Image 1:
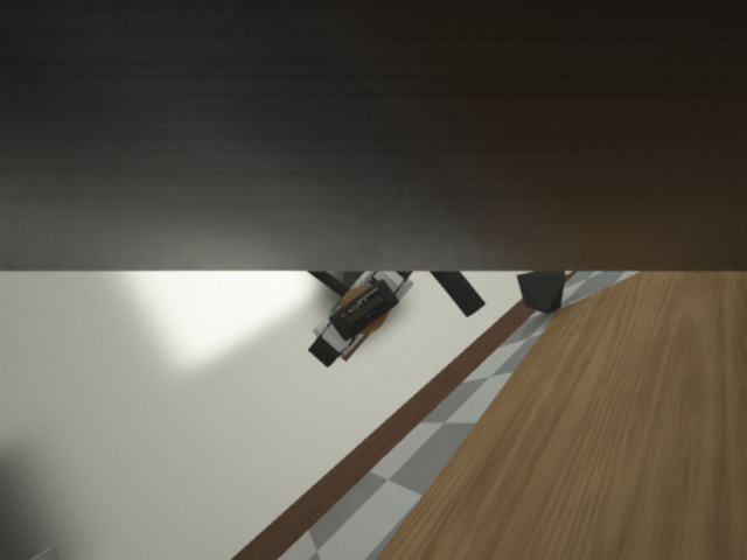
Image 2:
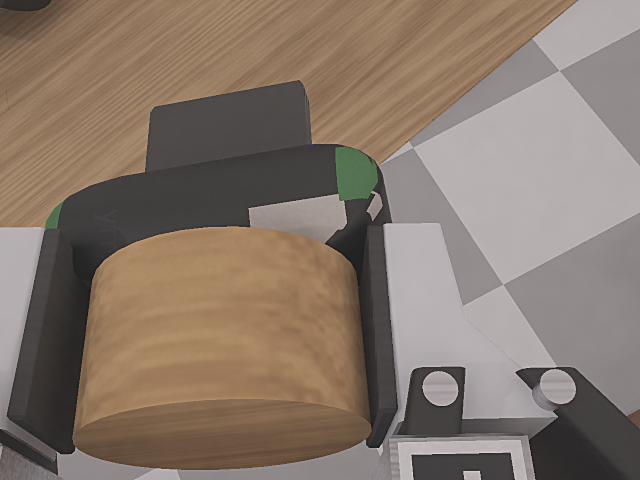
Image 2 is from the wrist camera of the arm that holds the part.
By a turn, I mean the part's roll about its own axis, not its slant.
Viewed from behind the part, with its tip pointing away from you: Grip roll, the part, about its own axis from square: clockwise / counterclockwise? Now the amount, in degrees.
counterclockwise, 12°

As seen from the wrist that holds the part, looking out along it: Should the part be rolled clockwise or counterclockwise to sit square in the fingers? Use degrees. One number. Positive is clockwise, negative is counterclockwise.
12

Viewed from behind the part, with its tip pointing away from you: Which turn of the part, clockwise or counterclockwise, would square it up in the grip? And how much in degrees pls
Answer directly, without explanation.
clockwise, 12°

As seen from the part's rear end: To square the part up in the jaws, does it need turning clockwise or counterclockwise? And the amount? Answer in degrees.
clockwise, 12°

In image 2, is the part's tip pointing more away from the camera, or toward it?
away
